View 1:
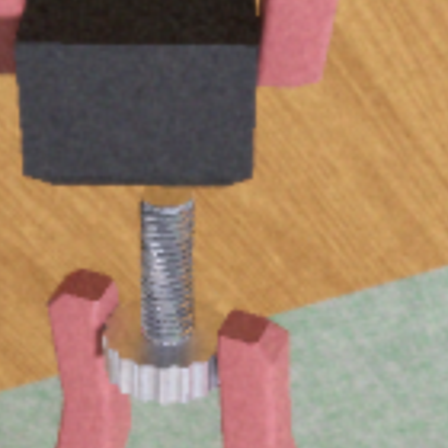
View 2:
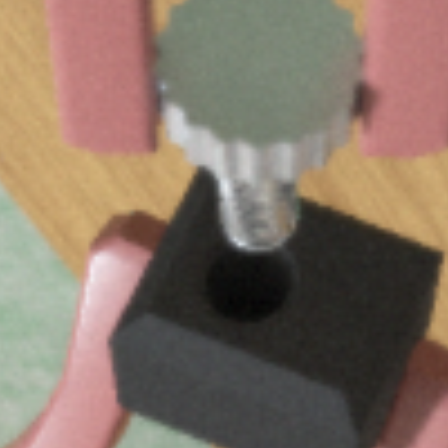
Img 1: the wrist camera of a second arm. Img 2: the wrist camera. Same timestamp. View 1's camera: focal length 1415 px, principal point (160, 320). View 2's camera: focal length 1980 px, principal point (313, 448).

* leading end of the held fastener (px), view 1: (166, 193)
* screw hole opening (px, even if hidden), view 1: (165, 156)
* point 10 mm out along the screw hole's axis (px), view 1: (165, 240)
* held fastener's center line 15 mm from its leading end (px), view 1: (166, 310)
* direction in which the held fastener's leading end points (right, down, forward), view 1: [0.00, -0.81, -0.59]
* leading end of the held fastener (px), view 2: (258, 218)
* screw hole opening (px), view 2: (246, 280)
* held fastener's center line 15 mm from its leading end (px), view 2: (259, 115)
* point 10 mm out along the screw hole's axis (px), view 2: (246, 219)
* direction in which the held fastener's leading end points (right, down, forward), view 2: [-0.03, 0.38, 0.93]
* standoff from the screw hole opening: 6 mm
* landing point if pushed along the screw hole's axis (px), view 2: (258, 254)
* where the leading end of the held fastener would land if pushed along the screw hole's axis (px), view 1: (166, 144)
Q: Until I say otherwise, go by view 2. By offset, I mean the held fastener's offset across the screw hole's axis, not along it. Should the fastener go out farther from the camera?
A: No
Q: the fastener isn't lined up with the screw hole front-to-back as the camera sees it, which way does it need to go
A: forward, toward the camera
